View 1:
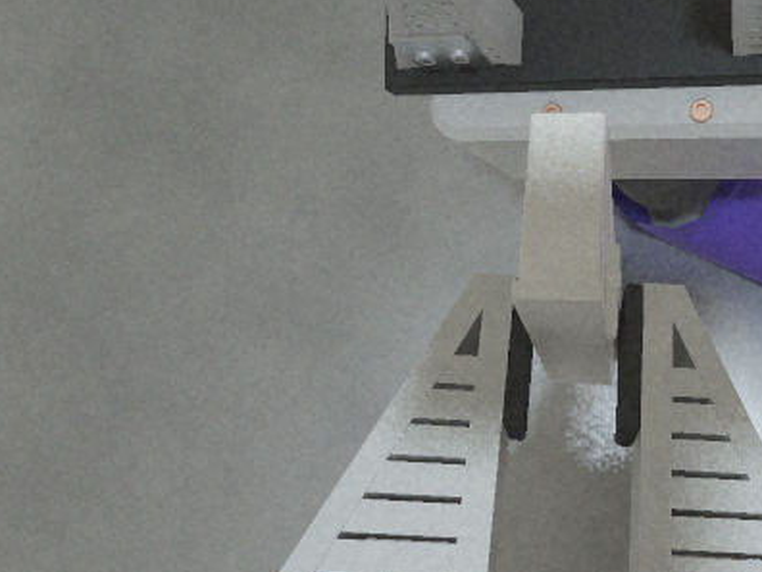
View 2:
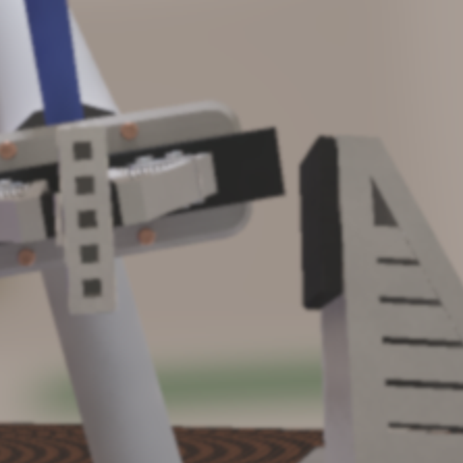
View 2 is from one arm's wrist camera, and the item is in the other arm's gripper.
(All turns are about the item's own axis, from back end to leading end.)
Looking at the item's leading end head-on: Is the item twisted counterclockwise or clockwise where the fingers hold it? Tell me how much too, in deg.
6° clockwise
